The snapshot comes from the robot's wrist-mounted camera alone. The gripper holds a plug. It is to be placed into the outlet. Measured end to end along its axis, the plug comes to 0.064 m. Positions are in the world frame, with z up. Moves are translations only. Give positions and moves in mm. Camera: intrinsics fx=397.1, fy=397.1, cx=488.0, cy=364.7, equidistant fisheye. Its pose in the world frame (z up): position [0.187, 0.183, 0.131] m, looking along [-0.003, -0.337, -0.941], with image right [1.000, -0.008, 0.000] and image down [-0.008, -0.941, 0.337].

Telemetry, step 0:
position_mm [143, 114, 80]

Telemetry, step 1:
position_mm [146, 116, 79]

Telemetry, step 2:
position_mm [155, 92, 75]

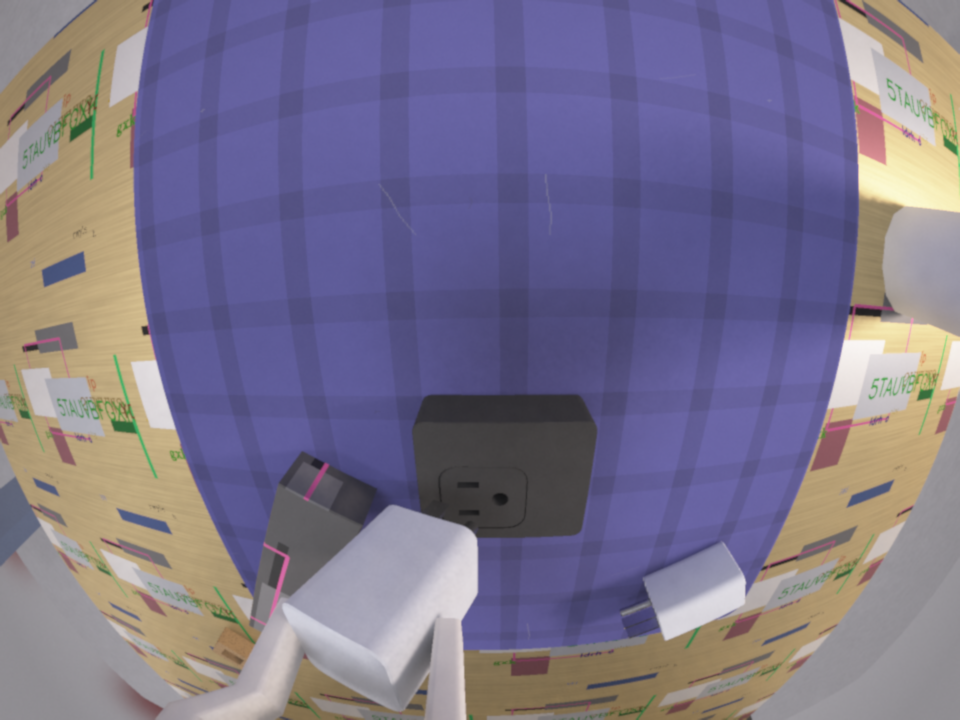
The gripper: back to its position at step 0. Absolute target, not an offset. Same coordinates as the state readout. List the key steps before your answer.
Now at [155, 92, 75]
Move by [-12, 22, 5]
x: 155 - 12 = 143
y: 92 + 22 = 114
z: 75 + 5 = 80
=> [143, 114, 80]
